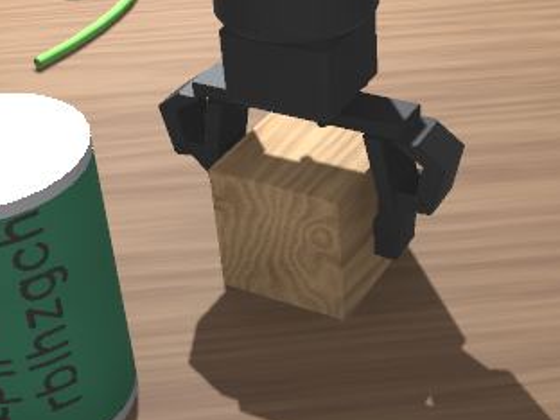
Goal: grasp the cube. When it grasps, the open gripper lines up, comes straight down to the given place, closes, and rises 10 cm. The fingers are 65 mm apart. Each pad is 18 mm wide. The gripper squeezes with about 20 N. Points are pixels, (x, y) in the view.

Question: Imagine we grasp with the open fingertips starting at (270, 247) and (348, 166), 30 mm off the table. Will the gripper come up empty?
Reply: No
